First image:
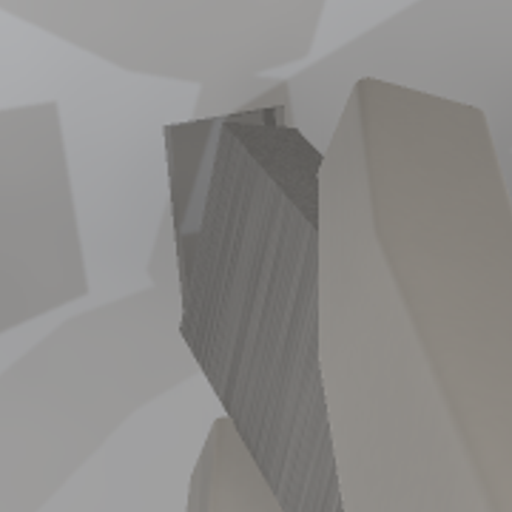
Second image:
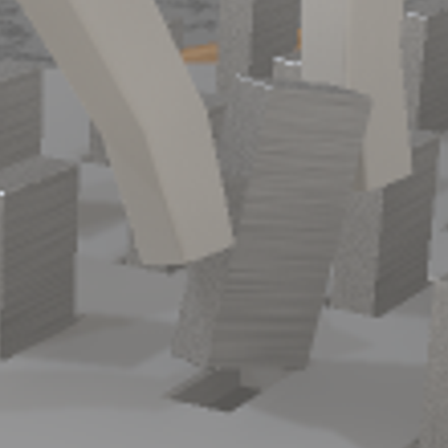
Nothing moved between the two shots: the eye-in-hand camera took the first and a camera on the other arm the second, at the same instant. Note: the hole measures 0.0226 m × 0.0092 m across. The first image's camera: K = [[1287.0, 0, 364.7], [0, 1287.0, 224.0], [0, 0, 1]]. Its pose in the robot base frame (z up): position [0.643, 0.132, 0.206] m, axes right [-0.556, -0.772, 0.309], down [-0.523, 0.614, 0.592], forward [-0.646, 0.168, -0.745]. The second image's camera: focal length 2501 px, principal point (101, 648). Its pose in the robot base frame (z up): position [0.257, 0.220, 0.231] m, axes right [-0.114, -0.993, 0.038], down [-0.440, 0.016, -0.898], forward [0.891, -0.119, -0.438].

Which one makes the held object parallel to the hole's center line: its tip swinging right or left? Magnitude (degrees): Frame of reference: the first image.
8° right

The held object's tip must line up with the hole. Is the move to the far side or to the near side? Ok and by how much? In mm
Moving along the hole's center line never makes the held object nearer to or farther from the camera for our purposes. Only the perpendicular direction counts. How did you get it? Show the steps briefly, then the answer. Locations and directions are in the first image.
The first image: tip at (235, 230), hole at (232, 225)
The second image: tip at (239, 361), hole at (235, 379)
Let g be the gap along the axis, d the offset away from the first image's camera, and s the offset to the right in the first image
s ≈ 0.2 mm
In the first image it looks 0.5 mm out along the axis: 0.64 g + 0.77 d = 0.5
In the second image it looks 2.5 mm out along the axis: 0.94 g - 0.33 d - 0.07 s = 2.5
Solving: g = 2.2 mm, d = -1.2 mm
So: 1.2 mm to the far side

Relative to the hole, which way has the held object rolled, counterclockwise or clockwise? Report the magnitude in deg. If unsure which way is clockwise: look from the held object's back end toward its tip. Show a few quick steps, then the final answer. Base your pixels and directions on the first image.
Across its tip, its midline runs from (199, 228) to (271, 231)
Matched to the hole, that would run from (199, 239) to (271, 221)
So it's rolled about 18° clockwise
So: 18° clockwise

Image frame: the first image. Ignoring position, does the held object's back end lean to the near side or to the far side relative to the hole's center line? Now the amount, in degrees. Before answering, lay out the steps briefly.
If it were straight, the held object would be seen about 40° from end-on
It's seen about 32° from end-on
Its back end leans 40 - 32 = 8° to the near side, so its tip points to the far side
So: 8° to the near side
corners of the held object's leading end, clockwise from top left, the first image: (221, 120), (295, 127), (248, 330), (178, 329)
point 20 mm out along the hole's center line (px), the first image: (290, 374)
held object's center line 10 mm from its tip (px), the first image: (274, 281)
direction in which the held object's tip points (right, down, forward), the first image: [-0.40, -0.42, 0.81]
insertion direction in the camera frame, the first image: [-0.31, -0.59, 0.74]
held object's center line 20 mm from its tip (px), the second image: (273, 217)
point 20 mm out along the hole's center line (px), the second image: (244, 236)
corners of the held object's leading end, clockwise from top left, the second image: (170, 354), (271, 353), (306, 368), (205, 370)
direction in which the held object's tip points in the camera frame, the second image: [-0.21, 0.92, 0.34]
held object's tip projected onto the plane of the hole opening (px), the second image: (238, 377)
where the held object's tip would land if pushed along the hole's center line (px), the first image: (230, 215)

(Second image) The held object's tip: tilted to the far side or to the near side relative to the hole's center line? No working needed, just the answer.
near side

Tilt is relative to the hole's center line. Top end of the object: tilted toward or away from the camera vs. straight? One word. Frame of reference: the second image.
away
